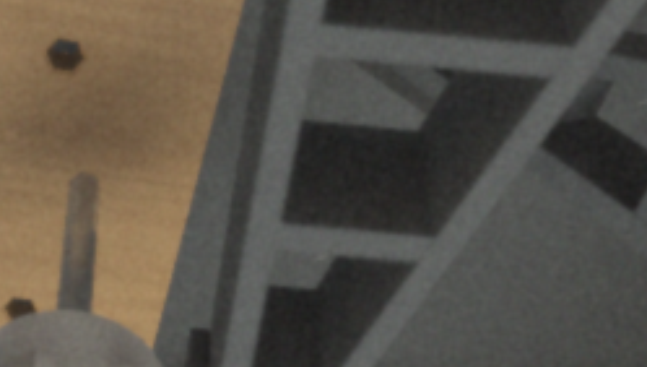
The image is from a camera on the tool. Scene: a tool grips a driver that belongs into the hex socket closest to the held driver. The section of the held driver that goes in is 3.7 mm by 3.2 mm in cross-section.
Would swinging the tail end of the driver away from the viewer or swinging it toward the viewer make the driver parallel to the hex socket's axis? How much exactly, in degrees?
2° away
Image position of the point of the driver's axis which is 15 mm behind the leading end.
(77, 266)
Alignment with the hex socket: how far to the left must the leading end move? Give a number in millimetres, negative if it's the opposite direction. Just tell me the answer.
+3
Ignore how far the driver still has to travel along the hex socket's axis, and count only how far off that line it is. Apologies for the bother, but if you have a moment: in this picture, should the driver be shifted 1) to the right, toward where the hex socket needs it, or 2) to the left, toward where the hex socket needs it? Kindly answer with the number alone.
2
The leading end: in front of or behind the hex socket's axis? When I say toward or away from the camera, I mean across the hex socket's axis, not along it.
behind
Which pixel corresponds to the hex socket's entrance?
(65, 57)
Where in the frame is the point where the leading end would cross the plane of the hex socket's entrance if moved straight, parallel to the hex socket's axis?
(88, 124)
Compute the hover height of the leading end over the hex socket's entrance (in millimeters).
12
